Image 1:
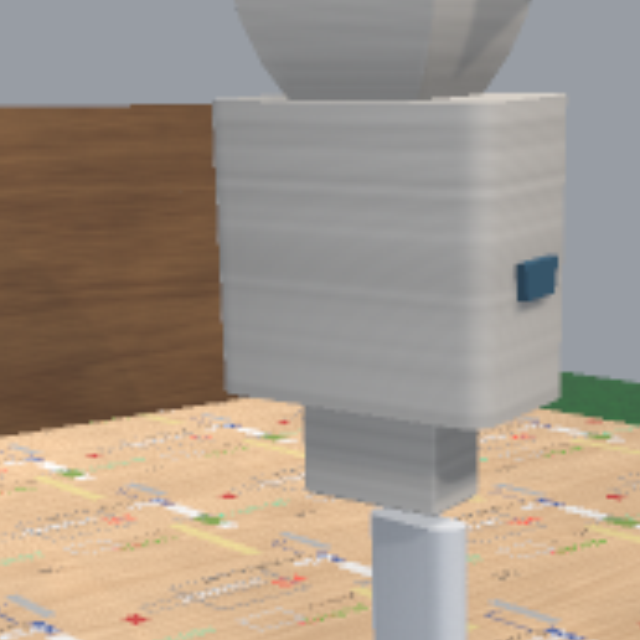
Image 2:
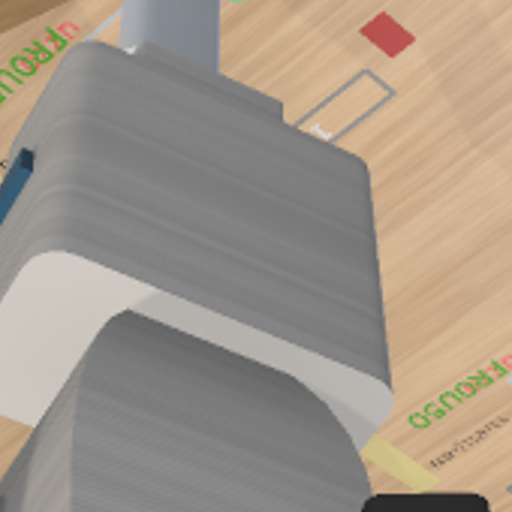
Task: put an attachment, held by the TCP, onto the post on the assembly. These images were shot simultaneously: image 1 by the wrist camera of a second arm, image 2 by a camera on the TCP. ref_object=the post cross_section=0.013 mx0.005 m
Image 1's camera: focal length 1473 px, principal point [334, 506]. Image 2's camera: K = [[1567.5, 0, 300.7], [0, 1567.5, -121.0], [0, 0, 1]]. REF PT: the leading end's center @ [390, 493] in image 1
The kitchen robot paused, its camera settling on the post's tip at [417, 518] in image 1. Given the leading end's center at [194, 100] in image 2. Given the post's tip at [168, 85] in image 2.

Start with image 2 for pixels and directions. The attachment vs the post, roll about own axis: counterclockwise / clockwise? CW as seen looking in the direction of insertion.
Counterclockwise
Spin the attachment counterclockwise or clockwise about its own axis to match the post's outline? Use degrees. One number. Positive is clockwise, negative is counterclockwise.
14
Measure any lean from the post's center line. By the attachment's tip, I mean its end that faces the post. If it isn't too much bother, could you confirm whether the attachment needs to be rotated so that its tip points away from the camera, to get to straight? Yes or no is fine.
No
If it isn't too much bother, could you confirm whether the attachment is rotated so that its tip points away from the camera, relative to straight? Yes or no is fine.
Yes
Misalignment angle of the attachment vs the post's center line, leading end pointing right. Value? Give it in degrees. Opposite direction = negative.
1
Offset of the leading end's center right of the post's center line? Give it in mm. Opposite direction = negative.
2.9
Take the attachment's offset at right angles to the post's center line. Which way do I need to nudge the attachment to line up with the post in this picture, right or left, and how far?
Left, 2.9 mm
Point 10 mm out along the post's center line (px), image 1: [416, 428]
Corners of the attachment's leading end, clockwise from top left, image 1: [303, 492], [350, 472], [479, 495], [435, 518]
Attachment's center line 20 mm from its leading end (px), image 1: [388, 311]
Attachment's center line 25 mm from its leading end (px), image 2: [185, 257]
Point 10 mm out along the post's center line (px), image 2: [164, 146]
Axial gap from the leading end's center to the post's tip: 2.7 mm
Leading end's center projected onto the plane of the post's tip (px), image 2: [195, 85]
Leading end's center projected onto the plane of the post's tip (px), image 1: [391, 518]
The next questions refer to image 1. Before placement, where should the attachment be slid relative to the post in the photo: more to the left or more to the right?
It should be slid more to the right.
